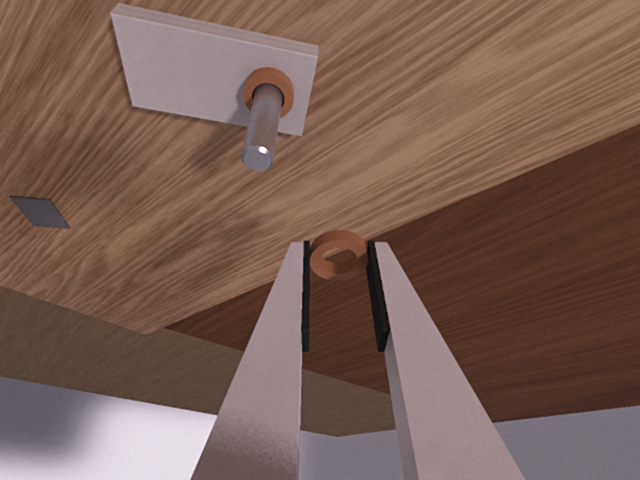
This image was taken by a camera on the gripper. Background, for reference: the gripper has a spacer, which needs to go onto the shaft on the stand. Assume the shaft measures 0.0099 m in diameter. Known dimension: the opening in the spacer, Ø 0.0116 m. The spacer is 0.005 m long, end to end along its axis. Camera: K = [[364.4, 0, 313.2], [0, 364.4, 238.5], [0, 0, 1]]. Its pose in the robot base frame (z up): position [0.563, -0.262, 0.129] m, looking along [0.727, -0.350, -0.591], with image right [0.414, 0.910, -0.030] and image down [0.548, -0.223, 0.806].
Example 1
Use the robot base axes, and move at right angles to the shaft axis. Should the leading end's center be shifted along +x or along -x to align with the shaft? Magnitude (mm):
29.0 mm -x
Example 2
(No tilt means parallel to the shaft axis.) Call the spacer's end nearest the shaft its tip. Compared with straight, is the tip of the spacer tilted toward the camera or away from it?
The tip is tilted 11° away from the camera.
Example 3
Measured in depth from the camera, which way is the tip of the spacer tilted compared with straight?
Away from the camera
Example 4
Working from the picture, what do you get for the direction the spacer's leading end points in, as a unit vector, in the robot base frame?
[0.15, -0.12, -0.98]
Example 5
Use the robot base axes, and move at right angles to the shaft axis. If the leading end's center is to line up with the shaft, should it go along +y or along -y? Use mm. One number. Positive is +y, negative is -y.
-14.7
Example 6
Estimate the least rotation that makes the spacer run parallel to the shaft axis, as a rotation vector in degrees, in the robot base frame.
[7, 9, 0]
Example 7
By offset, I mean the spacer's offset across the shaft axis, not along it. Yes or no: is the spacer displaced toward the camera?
No
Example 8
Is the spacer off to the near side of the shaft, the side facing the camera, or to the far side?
far
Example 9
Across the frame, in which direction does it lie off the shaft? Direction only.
right
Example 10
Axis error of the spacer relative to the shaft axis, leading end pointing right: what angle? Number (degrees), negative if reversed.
-2
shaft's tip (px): (257, 160)
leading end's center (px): (337, 250)
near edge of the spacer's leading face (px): (341, 229)
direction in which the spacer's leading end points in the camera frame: [-0.02, -0.68, 0.73]
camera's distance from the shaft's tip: 11.4 cm
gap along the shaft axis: 18.1 mm
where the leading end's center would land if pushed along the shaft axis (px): (337, 207)
